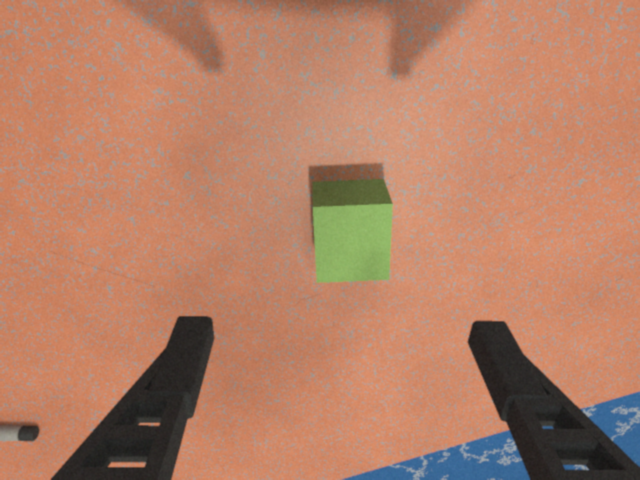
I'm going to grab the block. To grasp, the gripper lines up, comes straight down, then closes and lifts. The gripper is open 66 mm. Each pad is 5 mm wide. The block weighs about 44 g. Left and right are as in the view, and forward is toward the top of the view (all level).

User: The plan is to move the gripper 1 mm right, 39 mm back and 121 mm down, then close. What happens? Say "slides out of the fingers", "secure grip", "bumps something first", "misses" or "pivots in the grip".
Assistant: secure grip

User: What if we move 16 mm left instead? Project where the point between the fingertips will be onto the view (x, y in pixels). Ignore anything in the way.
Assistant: [282, 330]

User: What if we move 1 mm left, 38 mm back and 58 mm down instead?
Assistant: [330, 305]

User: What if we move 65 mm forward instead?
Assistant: [351, 61]

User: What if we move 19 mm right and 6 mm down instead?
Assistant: [411, 313]
